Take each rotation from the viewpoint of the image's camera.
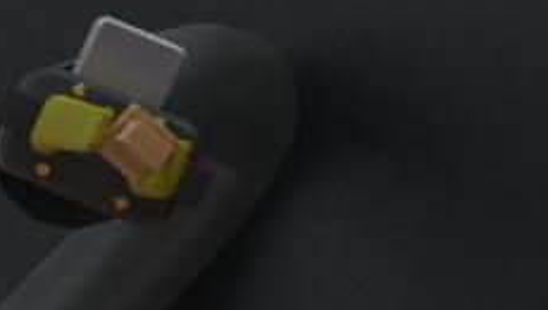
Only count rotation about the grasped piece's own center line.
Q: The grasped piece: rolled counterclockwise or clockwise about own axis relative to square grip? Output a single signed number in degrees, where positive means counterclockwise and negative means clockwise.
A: -18
